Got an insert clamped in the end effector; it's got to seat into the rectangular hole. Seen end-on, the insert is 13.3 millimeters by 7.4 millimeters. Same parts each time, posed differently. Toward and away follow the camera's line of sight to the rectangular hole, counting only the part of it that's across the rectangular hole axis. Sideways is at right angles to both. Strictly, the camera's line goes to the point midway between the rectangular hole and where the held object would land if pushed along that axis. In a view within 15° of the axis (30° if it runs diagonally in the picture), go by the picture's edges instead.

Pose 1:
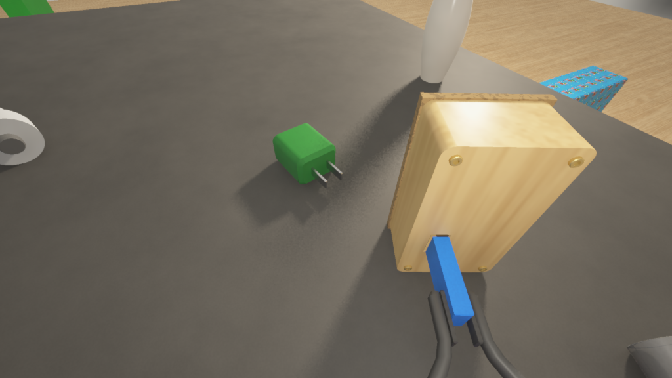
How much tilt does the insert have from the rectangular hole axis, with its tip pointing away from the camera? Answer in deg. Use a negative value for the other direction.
0
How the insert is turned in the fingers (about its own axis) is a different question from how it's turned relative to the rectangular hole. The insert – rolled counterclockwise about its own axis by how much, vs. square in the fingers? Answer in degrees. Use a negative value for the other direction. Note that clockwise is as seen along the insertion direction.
0
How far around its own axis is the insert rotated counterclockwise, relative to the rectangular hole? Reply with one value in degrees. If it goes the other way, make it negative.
0
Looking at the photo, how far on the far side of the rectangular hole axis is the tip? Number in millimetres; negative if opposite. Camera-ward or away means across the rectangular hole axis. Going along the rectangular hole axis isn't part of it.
0

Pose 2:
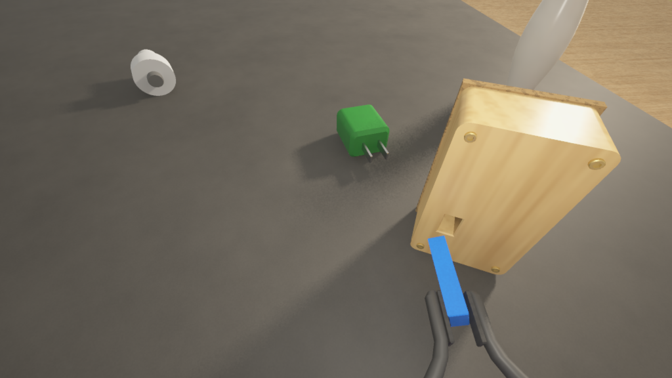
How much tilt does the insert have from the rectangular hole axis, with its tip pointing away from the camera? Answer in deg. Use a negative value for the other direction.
-4
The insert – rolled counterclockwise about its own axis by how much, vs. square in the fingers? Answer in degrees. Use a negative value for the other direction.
22
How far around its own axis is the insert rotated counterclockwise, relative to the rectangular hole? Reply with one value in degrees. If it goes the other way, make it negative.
22
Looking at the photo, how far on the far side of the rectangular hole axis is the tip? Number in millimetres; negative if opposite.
-1

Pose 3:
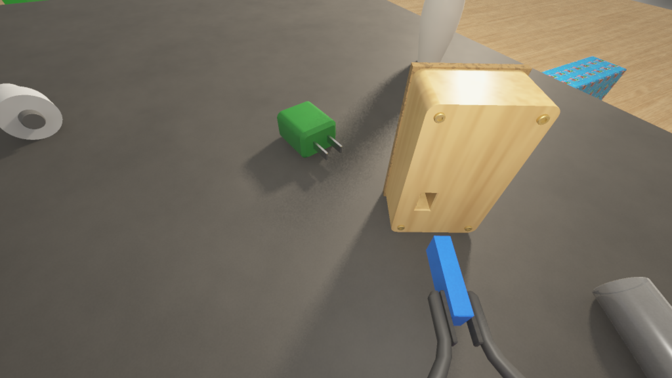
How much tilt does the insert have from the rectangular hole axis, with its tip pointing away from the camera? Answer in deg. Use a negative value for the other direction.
-1
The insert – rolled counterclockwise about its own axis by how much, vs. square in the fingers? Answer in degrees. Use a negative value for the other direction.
0
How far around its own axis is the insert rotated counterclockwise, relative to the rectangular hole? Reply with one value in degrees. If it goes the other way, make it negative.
0

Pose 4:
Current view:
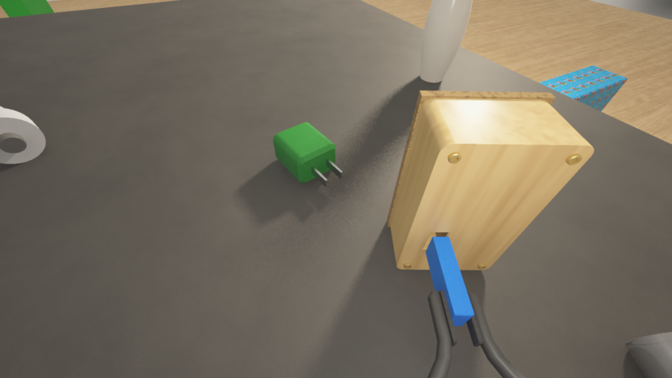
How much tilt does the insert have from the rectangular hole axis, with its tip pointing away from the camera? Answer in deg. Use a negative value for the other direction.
0
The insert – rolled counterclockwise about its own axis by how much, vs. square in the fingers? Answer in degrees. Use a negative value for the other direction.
0
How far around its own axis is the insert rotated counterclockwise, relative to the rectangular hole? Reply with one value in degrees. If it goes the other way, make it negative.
0
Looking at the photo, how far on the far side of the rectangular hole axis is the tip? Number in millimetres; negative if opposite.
0

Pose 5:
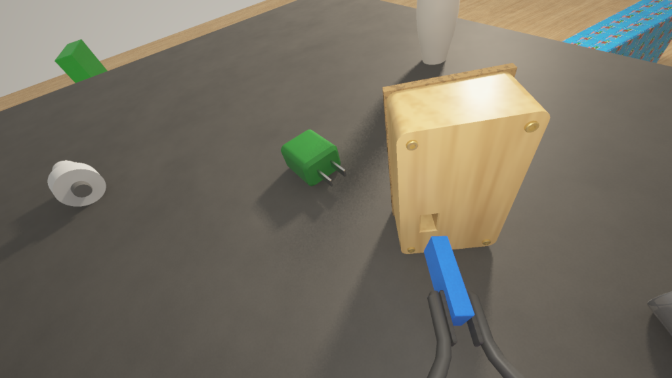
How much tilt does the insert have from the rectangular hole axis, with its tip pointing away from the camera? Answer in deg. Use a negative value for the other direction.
-1
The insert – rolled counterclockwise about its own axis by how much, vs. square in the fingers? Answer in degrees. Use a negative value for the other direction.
0
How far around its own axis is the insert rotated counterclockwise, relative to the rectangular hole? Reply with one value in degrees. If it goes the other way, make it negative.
-12
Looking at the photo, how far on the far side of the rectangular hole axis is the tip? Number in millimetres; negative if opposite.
0

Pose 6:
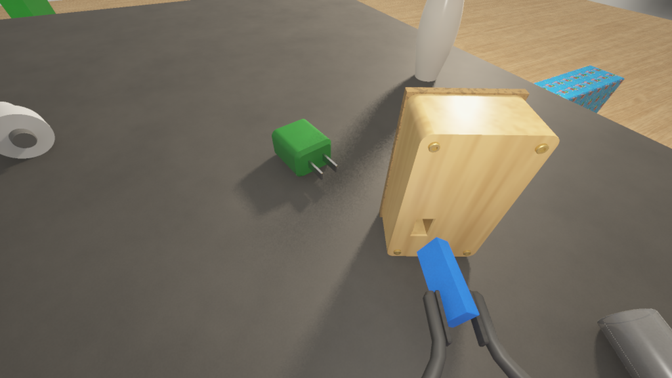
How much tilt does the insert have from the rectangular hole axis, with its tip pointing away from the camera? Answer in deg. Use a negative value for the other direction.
3
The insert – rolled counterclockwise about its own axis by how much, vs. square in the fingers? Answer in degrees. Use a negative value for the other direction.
-31
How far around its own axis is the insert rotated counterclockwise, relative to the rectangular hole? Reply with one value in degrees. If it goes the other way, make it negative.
-31
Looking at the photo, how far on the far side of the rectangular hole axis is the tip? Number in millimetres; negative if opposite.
-1

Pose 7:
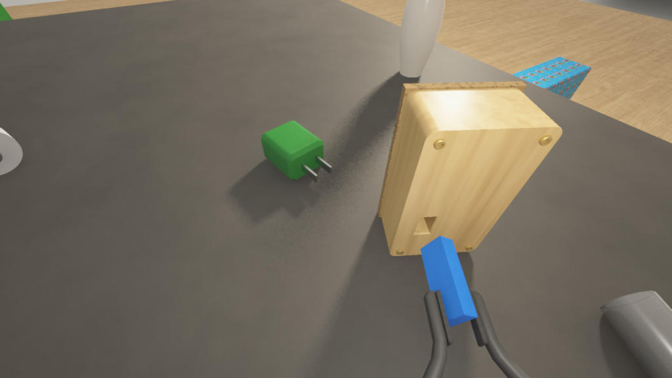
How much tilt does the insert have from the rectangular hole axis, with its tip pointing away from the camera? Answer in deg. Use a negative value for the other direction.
2
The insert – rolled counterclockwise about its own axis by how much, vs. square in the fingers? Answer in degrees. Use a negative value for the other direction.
-28
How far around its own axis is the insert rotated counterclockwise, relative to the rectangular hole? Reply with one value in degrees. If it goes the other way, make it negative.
-28
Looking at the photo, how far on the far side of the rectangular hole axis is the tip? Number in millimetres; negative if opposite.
-1

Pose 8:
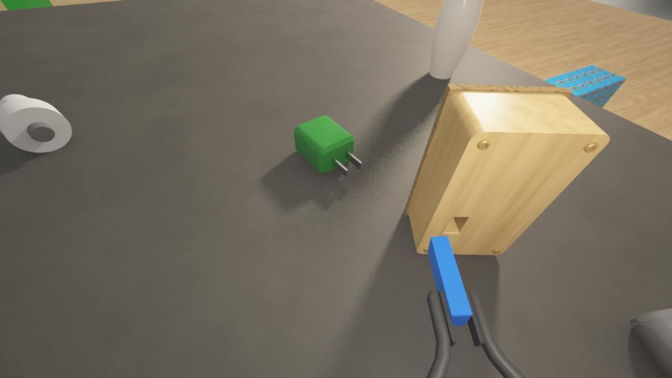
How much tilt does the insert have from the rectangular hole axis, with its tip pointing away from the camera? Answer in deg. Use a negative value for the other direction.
0
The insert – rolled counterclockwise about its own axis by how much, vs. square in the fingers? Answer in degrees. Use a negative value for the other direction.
8
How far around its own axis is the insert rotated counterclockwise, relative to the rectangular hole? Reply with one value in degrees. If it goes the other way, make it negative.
9
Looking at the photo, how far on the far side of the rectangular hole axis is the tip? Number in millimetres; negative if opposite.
-9
